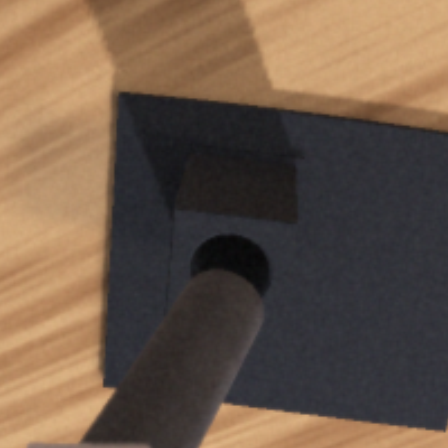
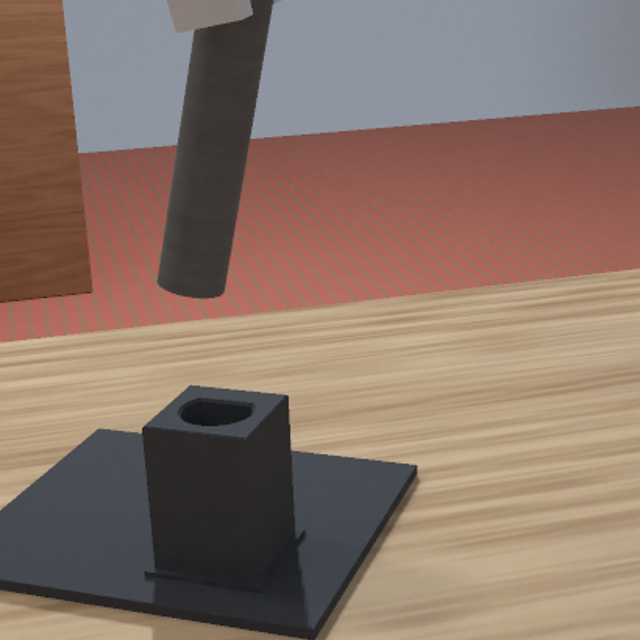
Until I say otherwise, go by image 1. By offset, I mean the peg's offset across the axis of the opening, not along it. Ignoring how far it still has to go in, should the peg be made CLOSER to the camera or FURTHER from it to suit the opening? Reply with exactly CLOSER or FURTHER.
FURTHER

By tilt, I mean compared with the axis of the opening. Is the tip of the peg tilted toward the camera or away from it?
toward

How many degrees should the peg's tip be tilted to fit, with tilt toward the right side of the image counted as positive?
-12°

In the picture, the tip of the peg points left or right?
right

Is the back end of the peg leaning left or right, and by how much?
Left, 12°
